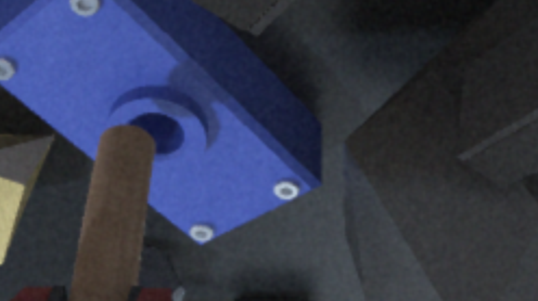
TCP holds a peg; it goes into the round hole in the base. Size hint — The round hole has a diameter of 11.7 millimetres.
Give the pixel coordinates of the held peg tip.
(127, 145)
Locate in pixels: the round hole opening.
(155, 137)
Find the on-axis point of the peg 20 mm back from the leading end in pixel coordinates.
(112, 230)
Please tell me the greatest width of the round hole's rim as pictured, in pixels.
58
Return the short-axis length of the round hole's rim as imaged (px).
42
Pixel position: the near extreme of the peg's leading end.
(131, 125)
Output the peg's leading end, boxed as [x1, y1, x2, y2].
[99, 124, 155, 165]
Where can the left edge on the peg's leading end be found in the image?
(99, 140)
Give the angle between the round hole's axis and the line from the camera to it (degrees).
43.9
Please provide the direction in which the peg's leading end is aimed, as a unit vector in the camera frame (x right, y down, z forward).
[-0.03, -0.79, 0.61]
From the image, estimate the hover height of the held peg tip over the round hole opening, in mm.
12.8
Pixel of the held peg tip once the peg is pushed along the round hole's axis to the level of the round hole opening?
(137, 99)
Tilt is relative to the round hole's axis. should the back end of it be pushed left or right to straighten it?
left
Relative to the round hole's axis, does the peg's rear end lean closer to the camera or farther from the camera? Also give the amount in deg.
0.7 degrees farther
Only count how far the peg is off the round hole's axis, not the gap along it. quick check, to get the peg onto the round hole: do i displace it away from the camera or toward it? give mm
away from the camera, 8.9 mm
